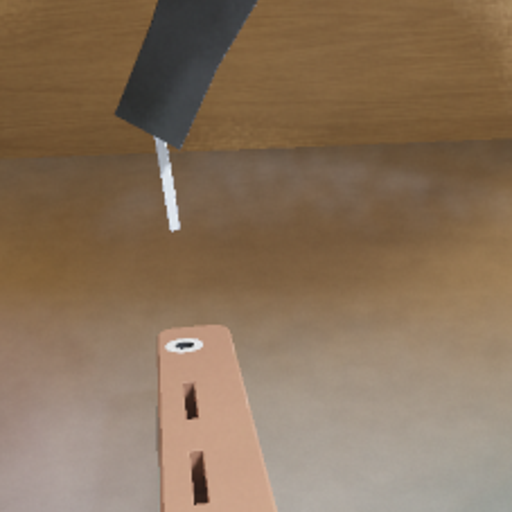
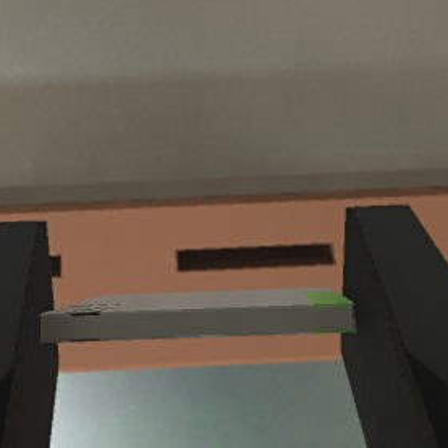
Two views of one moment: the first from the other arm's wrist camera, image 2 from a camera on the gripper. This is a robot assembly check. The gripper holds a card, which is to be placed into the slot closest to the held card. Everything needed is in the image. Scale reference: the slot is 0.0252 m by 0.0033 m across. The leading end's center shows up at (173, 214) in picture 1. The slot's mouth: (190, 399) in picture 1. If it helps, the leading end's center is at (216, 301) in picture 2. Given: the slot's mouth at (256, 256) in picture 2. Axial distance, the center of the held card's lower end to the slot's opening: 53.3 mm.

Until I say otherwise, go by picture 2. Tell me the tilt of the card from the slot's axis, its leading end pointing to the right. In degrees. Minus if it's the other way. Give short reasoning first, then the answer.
Leading end at (216, 301)
30 mm back along its center line: (196, 321)
If it were straight, that would be at (236, 348)
The difference has a component of 39.6 px to the left
At about 12.98 px/mm, that's 39.6 / 12.98 = 3.1 mm
Its back end leans asin(3.1 / 30) = 6° that way, so its leading end points to the right
So: 6

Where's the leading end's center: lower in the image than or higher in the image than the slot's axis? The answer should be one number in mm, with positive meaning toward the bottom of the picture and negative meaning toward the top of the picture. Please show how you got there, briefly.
Leading end at (216, 301), slot at (256, 256)
Gap along the axis ≈ 53.3 mm
Pushed straight in, it lands at (198, 261)
Its miss has a component of 4.1 px toward the bottom of the picture
Scale that way ≈ 6.45 px/mm
Offset = 4.1 / 6.45 = 0.6 mm
So: 0.6

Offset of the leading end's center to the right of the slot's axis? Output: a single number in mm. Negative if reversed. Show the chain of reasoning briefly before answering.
Leading end at (216, 301), slot at (256, 256)
Gap along the axis ≈ 53.3 mm
Pushed straight in, it lands at (198, 261)
Its miss has a component of 57.8 px to the left
Scale that way ≈ 6.27 px/mm
Offset = 57.8 / 6.27 = 9.2 mm
So: -9.2

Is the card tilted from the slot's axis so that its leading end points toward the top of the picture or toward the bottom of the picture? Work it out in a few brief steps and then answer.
Leading end at (216, 301)
30 mm back along its center line: (196, 321)
If it were straight, that would be at (236, 348)
The difference has a component of 26.8 px toward the top of the picture
At about 13.51 px/mm, that's 26.8 / 13.51 = 2.0 mm
Its back end leans asin(2.0 / 30) = 4° that way, so its leading end points toward the bottom of the picture
So: Down

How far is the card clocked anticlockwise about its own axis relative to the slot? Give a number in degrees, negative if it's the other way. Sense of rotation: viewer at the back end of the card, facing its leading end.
0
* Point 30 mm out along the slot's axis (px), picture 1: (180, 297)
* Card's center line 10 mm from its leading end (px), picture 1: (166, 171)
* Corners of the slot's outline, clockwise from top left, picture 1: (182, 382), (193, 381), (198, 418), (186, 419)
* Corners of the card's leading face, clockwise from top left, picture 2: (104, 295), (328, 287), (330, 307), (104, 315)
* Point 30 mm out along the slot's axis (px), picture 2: (277, 274)
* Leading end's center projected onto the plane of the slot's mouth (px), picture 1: (192, 413)

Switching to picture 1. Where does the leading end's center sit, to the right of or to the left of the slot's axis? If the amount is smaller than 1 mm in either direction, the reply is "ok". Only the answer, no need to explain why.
ok

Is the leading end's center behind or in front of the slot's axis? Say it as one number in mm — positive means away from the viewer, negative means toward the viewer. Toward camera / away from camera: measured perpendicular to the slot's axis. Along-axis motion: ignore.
-9.2

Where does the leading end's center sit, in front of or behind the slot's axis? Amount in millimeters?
In front, 9.2 mm
